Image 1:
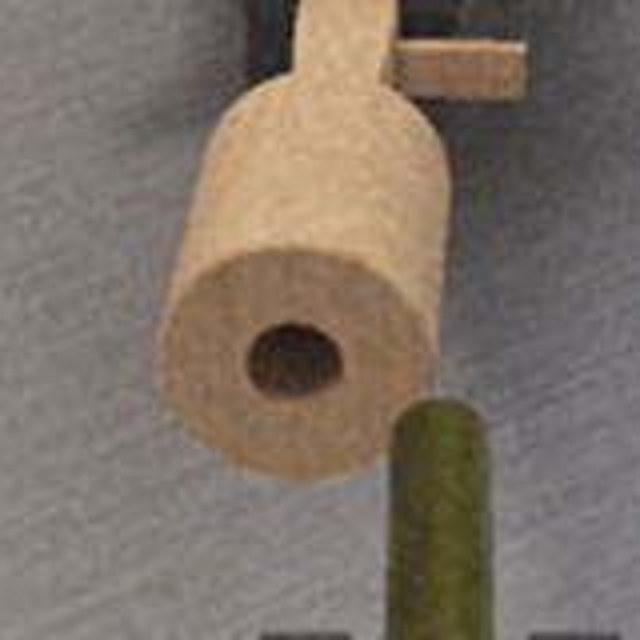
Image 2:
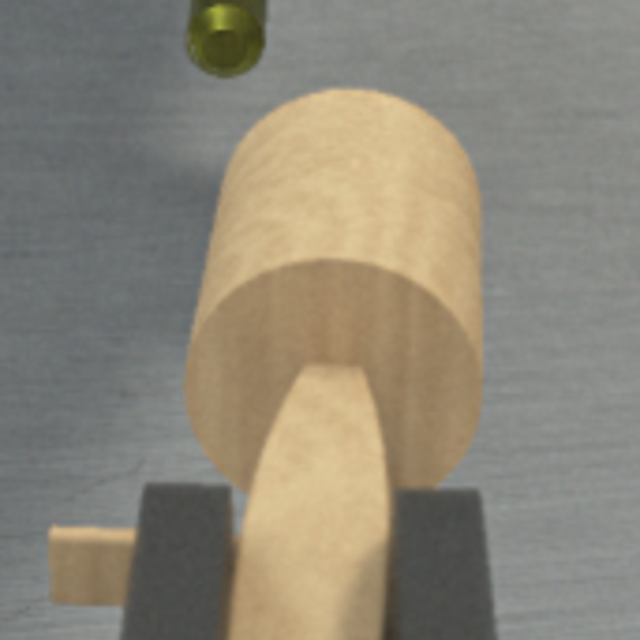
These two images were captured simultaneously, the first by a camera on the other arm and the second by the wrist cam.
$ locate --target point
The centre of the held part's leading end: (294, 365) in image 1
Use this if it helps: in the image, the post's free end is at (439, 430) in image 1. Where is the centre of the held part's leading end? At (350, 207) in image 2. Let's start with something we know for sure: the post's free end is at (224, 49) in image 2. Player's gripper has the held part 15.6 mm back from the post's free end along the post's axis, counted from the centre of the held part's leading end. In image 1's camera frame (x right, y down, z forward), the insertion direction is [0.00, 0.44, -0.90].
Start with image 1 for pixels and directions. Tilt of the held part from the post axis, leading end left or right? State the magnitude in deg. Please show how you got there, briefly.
Leading end at (294, 365)
50 mm back along its center line: (351, 36)
If it were straight, that would be at (324, 60)
The difference has a component of 26.0 px right
At about 12.88 px/mm, that's 26.0 / 12.88 = 2.0 mm
Its back end leans asin(2.0 / 50) = 2° that way, so its leading end points left
Answer: left, 2°
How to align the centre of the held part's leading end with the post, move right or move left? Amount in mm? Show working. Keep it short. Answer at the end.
Leading end at (294, 365), post at (439, 430)
Gap along the axis ≈ 15.6 mm
Pushed straight on, it lands at (282, 495)
Its miss has a component of 154.3 px left
Scale that way ≈ 17.59 px/mm
Offset = 154.3 / 17.59 = 8.8 mm
Answer: right, 8.8 mm
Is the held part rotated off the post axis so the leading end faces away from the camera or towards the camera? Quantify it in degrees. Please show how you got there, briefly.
Leading end at (294, 365)
50 mm back along its center line: (351, 36)
If it were straight, that would be at (324, 60)
The difference has a component of 25.0 px towards the camera
At about 11.95 px/mm, that's 25.0 / 11.95 = 2.1 mm
Its back end leans asin(2.1 / 50) = 2° that way, so its leading end points away from the camera
Answer: away, 2°
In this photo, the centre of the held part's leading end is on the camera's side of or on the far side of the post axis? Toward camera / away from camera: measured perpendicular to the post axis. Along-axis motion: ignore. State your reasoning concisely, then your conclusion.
Image 1: leading end at (294, 365), post at (439, 430)
Image 2: leading end at (350, 207), post at (224, 49)
Let g be the gap along the axis, d the offset away from image 1's camera, and s the offset to the right in image 1
s ≈ -8.8 mm
In image 1 it looks 4.0 mm out along the axis: 0.49 g - 0.87 d - 0.05 s = 4.0
In image 2 it looks 9.6 mm out along the axis: 0.41 g + 0.9 d + 0.13 s = 9.6
Solving: g = 15.7 mm, d = 4.8 mm
Answer: far side
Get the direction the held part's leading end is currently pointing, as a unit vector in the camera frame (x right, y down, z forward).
[-0.04, 0.47, -0.88]
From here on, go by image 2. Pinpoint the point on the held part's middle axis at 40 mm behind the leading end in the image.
(319, 532)
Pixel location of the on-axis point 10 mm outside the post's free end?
(218, 110)
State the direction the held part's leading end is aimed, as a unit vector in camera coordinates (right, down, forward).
[0.04, -0.41, 0.91]
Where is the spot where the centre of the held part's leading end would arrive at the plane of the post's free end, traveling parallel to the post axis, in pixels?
(350, 106)
